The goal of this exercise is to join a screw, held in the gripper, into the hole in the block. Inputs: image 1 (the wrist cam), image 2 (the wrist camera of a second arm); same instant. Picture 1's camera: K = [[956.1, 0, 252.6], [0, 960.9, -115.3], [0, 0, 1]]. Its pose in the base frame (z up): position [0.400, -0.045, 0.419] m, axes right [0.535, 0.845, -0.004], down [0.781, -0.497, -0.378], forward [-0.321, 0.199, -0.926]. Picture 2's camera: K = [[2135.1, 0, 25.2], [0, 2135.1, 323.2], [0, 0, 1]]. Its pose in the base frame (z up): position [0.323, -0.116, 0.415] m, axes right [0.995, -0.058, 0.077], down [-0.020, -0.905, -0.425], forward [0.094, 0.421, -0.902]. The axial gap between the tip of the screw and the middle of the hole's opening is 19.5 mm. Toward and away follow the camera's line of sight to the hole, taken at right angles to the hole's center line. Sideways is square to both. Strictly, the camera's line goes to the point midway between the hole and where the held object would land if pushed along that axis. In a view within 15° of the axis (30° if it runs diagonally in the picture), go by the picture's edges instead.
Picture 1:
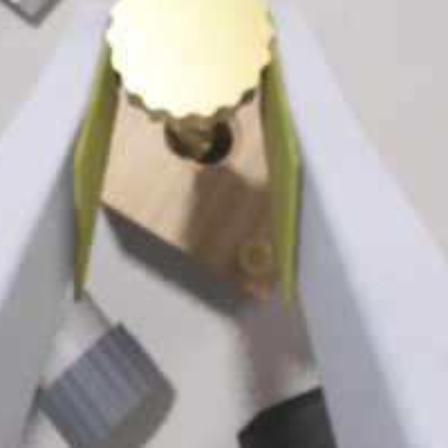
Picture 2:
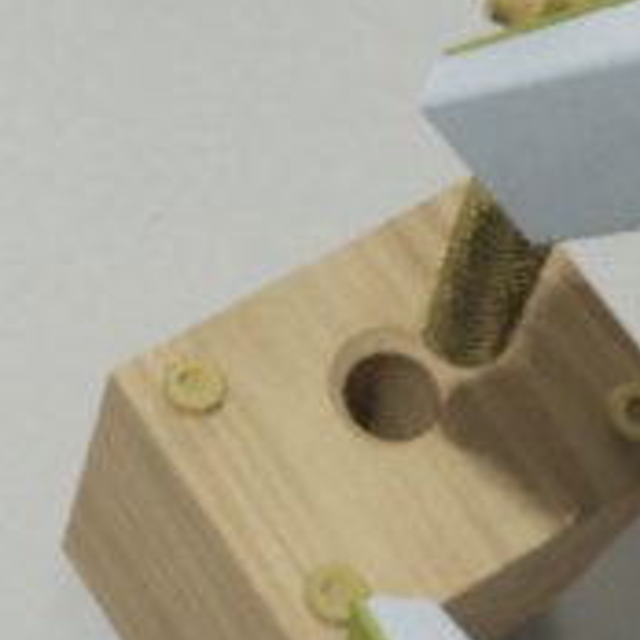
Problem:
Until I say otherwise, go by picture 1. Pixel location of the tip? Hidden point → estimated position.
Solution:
x=188, y=136
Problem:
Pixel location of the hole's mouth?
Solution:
x=208, y=138
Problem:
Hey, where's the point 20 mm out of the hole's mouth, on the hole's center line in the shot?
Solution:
x=202, y=122
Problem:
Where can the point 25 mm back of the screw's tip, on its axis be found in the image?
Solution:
x=189, y=97
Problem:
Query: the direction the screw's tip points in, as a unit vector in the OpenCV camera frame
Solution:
[-0.07, 0.45, 0.89]
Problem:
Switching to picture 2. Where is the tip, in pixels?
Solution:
x=463, y=331
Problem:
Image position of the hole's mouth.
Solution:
x=396, y=389
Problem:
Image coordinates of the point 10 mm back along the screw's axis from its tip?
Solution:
x=490, y=267
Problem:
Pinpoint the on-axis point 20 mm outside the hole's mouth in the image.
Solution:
x=452, y=294
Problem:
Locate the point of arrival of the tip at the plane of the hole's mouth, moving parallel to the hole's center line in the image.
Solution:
x=408, y=420
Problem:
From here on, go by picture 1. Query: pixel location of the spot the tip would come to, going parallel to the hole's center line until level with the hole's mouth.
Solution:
x=195, y=150
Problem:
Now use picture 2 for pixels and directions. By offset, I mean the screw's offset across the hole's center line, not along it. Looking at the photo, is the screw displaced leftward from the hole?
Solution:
No
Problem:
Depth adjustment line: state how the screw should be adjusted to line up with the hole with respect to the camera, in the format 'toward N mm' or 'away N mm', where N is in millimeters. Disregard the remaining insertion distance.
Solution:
away 2 mm
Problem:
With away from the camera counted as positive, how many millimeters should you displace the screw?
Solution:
2 mm
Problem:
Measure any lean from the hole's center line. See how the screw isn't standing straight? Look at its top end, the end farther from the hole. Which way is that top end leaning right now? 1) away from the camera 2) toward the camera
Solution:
1
